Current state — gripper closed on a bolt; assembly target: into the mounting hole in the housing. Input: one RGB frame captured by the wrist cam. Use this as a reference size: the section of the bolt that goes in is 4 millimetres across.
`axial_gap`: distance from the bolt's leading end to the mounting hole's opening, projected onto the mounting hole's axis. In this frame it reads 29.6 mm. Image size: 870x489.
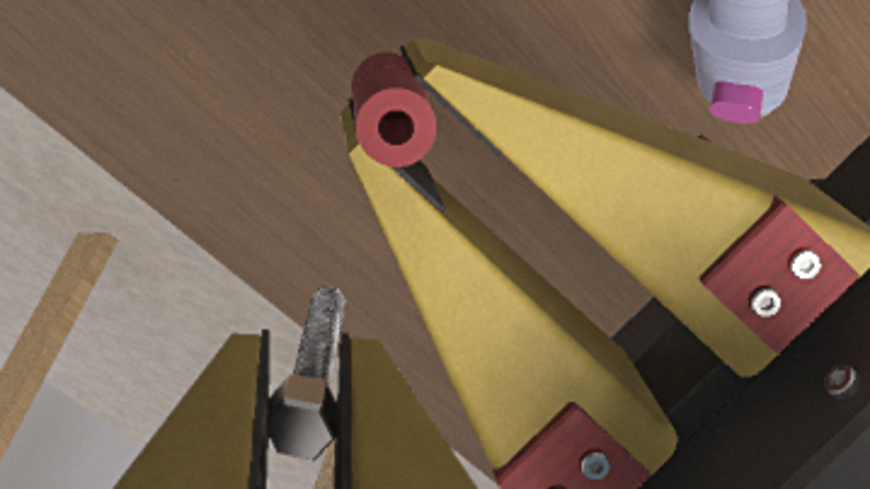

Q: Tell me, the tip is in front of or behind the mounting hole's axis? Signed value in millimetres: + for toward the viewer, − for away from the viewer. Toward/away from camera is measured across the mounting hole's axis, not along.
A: -10.4
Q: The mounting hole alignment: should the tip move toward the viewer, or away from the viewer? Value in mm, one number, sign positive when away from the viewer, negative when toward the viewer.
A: -10.4
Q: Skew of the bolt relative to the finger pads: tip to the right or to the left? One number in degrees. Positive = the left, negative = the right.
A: -8
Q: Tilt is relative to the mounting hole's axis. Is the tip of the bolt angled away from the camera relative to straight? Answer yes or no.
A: no
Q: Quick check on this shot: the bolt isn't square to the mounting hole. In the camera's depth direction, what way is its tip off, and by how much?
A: Toward the camera, 7°
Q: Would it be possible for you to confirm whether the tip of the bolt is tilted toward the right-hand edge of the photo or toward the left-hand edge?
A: It is tilted toward the right-hand edge.
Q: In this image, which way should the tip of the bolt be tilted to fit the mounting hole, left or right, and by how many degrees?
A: Left, 9 degrees
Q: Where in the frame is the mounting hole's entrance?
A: (396,127)
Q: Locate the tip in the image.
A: (329,301)
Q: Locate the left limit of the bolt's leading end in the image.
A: (311,301)
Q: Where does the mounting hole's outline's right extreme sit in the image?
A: (414,125)
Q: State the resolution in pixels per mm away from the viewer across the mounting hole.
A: 7.0
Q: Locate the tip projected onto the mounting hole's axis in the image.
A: (414,202)
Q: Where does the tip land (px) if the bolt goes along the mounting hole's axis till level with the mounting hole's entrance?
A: (327,207)
